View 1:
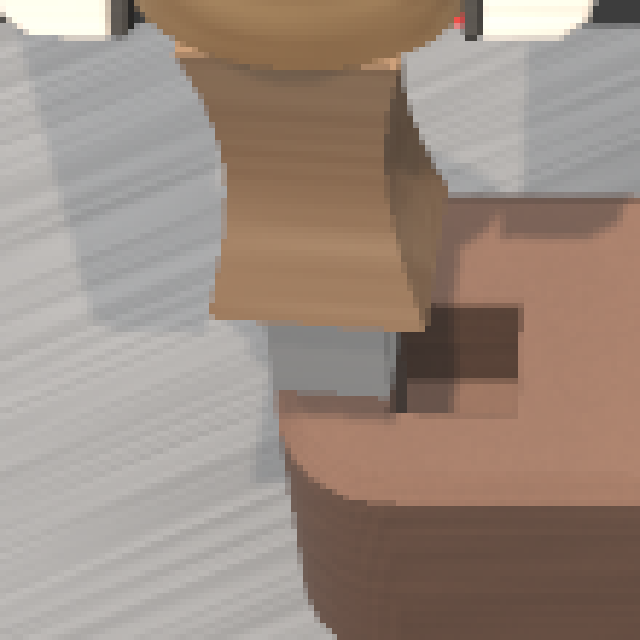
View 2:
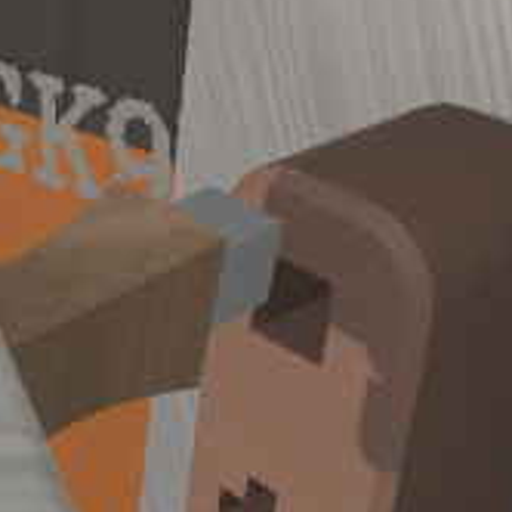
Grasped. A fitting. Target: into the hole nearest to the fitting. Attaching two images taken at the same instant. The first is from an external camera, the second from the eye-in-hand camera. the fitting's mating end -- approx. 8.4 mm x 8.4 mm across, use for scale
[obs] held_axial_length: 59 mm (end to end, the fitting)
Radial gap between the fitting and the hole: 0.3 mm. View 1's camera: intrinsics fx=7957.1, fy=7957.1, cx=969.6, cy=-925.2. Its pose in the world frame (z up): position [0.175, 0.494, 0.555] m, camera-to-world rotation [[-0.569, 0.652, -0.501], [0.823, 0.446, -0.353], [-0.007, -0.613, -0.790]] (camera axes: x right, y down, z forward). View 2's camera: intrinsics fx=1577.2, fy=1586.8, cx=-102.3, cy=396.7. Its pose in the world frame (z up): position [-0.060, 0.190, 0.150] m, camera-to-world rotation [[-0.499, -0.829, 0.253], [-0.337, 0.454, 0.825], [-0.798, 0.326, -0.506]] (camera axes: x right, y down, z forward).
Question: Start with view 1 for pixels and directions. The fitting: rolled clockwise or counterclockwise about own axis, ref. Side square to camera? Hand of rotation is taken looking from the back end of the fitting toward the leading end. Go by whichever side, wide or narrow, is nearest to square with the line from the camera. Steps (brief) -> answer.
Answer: Across its leading end, its midline runs from [284, 343] to [395, 350]
Square to the camera, that would run from [284, 354] to [395, 339]
So it's rolled about 13° clockwise
Answer: clockwise

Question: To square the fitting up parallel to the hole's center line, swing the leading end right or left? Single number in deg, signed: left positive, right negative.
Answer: -1

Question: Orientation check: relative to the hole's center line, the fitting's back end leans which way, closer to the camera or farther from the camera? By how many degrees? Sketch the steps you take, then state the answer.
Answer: If it were straight, the fitting would be seen about 29° from end-on
It's seen about 34° from end-on
Its back end leans 34 - 29 = 5° farther from the camera, so its leading end points closer to the camera
Answer: farther, 5°

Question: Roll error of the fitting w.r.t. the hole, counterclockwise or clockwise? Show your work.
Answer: Across its leading end, its midline runs from [284, 343] to [395, 350]
Matched to the hole, that would run from [284, 346] to [395, 347]
So it's rolled about 4° clockwise
Answer: clockwise
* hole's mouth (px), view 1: [456, 356]
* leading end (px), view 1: [339, 347]
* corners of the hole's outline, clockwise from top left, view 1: [398, 302], [520, 302], [514, 412], [391, 411]
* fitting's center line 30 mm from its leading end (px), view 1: [312, 103]
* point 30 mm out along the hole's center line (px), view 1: [431, 148]
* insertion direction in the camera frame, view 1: [0.01, 0.61, 0.79]
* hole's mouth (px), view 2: [289, 308]
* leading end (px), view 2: [241, 242]
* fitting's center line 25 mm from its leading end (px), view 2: [57, 334]
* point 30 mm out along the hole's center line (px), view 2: [58, 412]
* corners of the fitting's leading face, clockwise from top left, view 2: [214, 187], [284, 221], [267, 297], [200, 261]
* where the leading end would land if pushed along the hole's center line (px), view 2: [282, 225]
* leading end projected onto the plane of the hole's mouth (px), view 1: [345, 384]

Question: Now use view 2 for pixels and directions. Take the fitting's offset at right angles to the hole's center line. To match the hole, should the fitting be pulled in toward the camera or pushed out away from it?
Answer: Pushed out

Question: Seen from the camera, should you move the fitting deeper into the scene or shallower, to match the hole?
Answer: Deeper
